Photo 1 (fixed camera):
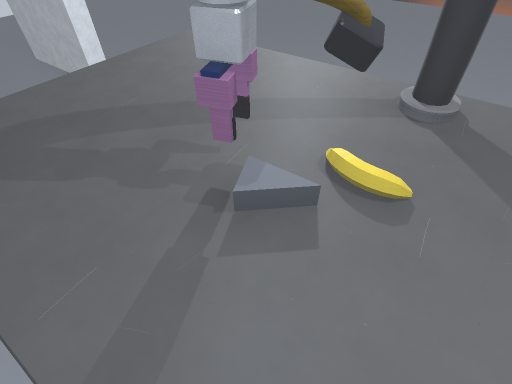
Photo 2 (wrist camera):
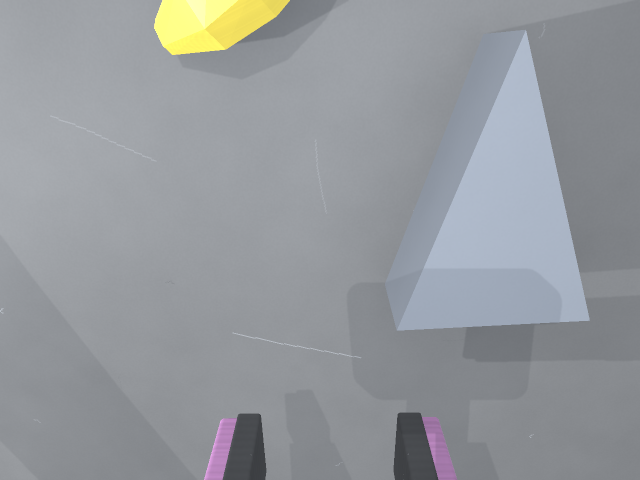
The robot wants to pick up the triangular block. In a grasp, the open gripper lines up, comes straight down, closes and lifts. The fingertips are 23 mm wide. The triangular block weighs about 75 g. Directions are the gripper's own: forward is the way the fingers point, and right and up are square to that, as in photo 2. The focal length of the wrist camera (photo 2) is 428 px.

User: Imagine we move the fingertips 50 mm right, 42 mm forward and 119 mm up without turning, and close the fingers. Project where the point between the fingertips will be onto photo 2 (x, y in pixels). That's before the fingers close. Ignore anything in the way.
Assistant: (498, 20)

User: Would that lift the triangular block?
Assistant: Yes.

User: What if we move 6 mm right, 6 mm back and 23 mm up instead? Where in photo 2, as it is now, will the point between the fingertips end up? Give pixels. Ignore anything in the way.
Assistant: (349, 401)

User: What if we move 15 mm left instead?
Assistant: (280, 443)

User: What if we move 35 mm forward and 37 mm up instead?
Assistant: (327, 283)
